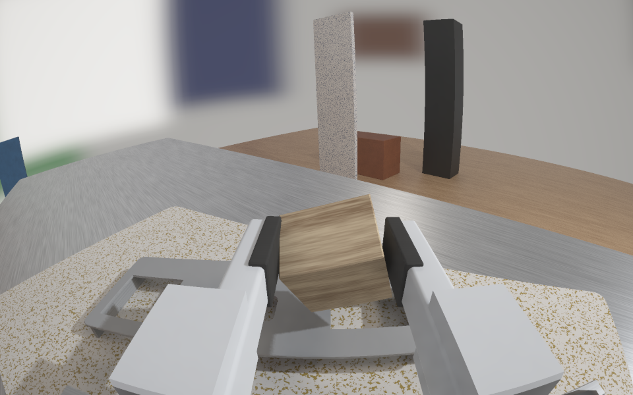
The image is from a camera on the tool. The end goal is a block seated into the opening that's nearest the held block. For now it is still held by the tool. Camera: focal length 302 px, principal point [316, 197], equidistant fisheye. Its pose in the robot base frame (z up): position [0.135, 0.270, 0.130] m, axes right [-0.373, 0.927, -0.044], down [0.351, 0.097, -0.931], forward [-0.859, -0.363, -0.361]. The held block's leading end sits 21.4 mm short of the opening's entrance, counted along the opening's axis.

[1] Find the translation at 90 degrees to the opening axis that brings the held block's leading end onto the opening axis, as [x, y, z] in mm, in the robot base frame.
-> [-4.4, 10.8, 0.0]
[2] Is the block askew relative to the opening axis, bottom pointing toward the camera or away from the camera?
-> Away
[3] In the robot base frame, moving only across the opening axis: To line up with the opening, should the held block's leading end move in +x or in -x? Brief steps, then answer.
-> Move right ≈ 11.5 mm, along [-0.24, 0.97, 0.00]
Move away from the camera ≈ 1.7 mm, along [-0.97, -0.24, 0.00]
x: 11.5 × -0.24 + 1.7 × -0.97 = -4.4 mm
So: -x
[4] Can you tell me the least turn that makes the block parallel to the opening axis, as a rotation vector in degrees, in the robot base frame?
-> [-3, -31, 0]
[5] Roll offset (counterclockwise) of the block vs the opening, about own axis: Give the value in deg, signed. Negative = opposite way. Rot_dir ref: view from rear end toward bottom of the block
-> 2
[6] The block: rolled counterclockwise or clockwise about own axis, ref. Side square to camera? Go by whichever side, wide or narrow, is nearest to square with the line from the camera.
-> Clockwise
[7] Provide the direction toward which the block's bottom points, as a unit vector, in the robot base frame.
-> [-0.52, 0.06, -0.85]
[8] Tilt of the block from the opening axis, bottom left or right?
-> Right
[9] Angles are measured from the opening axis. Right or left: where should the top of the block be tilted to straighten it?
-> right
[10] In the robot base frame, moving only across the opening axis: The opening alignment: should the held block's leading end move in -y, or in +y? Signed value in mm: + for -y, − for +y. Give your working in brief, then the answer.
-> Move right ≈ 11.5 mm, along [-0.24, 0.97, 0.00]
Move away from the camera ≈ 1.7 mm, along [-0.97, -0.24, 0.00]
y: 11.5 × 0.97 + 1.7 × -0.24 = 10.7 mm
So: -10.7
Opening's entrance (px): [368, 307]
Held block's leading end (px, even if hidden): [348, 278]
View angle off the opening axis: 48 degrees
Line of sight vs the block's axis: 26 degrees
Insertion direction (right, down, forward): [0.04, 0.93, 0.36]
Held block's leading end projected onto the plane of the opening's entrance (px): [347, 308]
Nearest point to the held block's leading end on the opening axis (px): [370, 276]
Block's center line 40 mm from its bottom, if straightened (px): [348, 205]
